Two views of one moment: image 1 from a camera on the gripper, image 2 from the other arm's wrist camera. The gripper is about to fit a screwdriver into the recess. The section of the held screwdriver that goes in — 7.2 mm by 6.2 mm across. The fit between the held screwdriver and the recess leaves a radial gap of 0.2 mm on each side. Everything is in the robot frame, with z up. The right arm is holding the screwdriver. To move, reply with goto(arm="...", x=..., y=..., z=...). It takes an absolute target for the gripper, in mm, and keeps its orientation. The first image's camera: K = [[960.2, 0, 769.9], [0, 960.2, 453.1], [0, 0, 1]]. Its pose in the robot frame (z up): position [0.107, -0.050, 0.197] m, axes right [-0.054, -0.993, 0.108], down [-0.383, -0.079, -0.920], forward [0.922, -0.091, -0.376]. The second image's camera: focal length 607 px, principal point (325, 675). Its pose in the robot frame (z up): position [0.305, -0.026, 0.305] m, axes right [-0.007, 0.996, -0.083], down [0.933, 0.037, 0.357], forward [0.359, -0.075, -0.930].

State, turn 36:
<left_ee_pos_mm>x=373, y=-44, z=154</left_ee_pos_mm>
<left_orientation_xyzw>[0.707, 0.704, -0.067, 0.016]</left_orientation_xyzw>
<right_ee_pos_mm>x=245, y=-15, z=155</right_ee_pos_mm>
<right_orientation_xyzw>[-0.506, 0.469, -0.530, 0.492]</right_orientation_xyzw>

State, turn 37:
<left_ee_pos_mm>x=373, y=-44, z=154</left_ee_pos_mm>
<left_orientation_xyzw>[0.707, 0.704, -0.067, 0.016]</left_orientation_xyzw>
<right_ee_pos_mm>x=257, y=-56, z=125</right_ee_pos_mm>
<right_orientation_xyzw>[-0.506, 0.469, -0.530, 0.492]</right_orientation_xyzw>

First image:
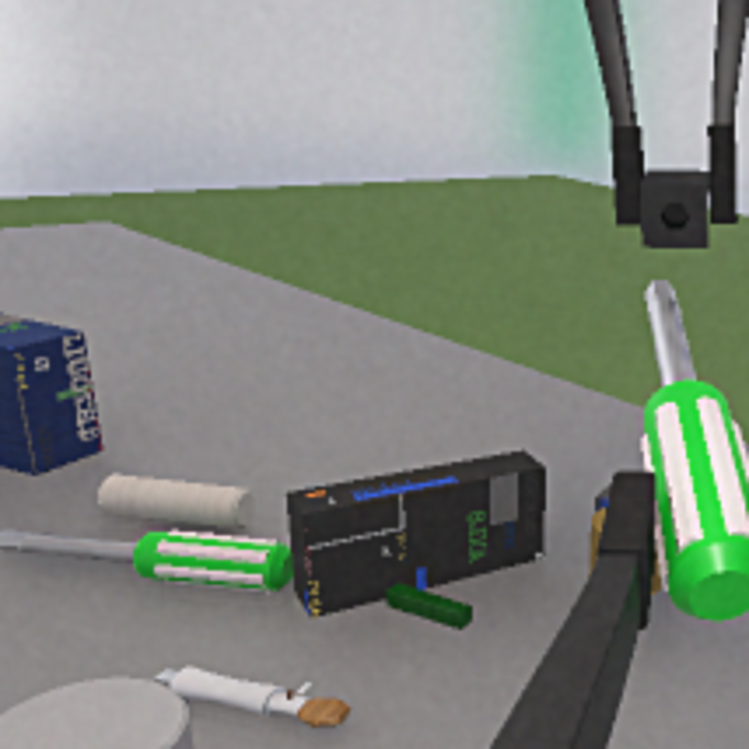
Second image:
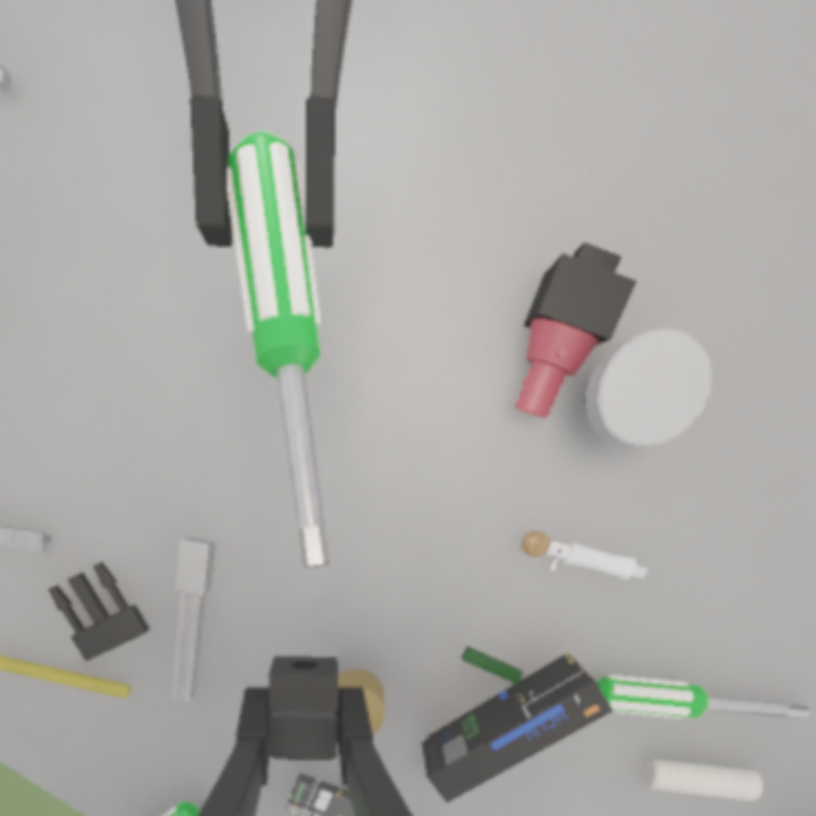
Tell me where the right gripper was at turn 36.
x=245, y=-15, z=155

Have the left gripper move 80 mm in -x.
goto(arm="left", x=293, y=-44, z=154)
